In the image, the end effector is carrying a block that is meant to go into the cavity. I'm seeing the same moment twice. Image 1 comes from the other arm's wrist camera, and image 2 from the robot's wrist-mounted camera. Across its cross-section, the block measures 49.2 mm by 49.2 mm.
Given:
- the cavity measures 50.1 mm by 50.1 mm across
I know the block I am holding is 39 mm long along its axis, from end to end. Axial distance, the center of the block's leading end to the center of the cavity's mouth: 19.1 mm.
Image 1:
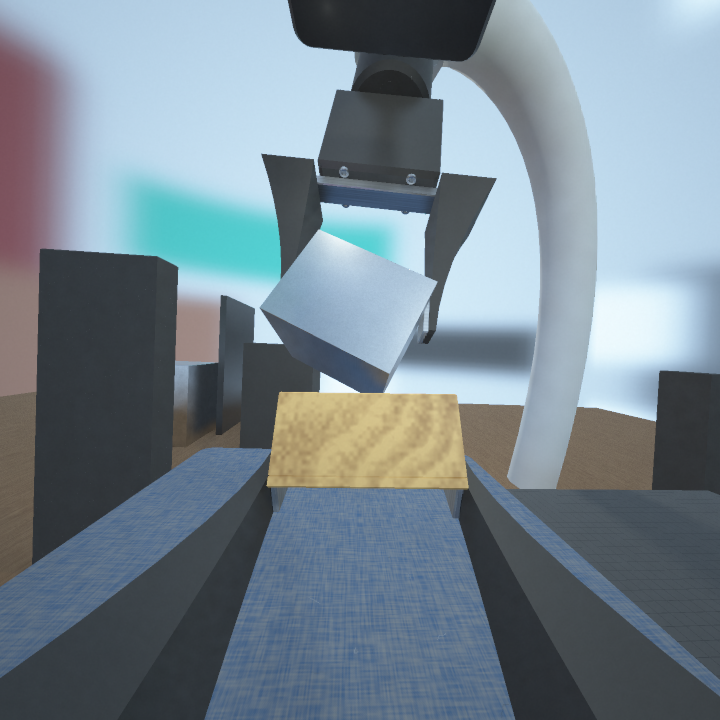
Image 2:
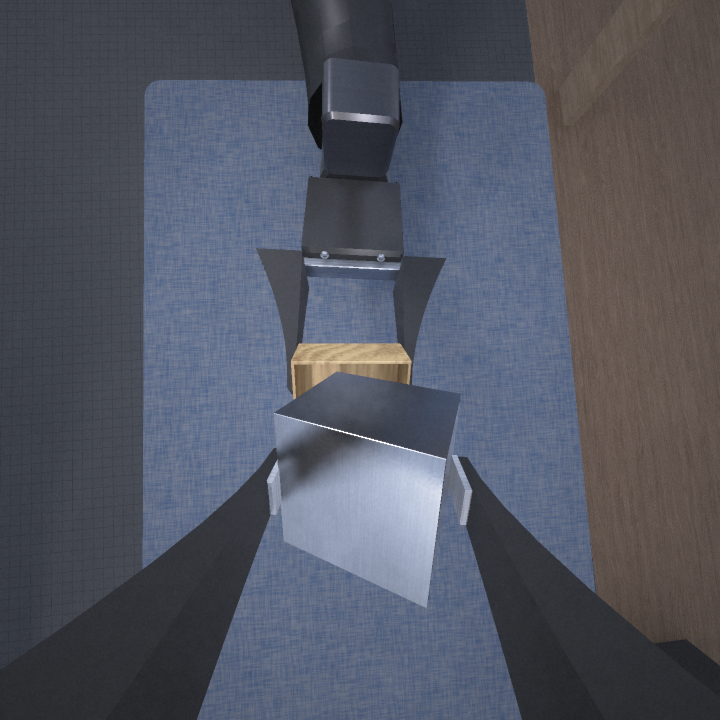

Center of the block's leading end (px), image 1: [329, 363]
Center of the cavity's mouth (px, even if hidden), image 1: [366, 411]
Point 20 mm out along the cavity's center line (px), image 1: [366, 362]
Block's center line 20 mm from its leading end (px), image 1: [353, 324]
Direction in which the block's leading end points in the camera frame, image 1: [-0.47, 0.83, -0.31]
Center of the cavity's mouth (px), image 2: [351, 413]
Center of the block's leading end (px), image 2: [390, 437]
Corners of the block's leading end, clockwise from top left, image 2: [336, 371], [461, 393], [445, 505], [337, 470]
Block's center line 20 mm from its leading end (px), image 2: [372, 467]
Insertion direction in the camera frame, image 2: [-0.07, -0.35, 0.94]
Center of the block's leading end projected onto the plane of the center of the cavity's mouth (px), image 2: [383, 412]
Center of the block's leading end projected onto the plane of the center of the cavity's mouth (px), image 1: [326, 410]
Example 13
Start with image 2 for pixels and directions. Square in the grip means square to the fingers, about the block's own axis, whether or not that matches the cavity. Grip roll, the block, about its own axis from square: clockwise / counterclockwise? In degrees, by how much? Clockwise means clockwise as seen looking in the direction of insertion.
0°
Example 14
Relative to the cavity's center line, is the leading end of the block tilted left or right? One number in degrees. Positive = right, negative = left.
26
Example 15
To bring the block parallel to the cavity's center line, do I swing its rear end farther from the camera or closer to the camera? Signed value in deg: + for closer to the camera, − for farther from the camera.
-8
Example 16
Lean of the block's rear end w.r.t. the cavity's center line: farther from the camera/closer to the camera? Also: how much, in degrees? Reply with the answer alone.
8° closer
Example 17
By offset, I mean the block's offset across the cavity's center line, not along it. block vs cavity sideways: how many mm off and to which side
15 mm, right
